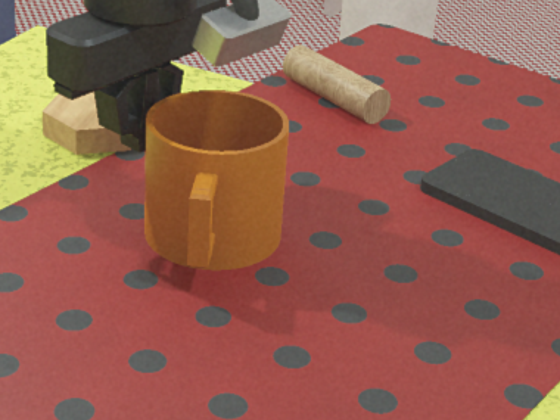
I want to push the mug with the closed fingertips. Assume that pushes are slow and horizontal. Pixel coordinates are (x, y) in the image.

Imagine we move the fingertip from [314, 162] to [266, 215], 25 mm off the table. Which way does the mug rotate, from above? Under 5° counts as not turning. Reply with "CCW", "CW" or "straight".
CW
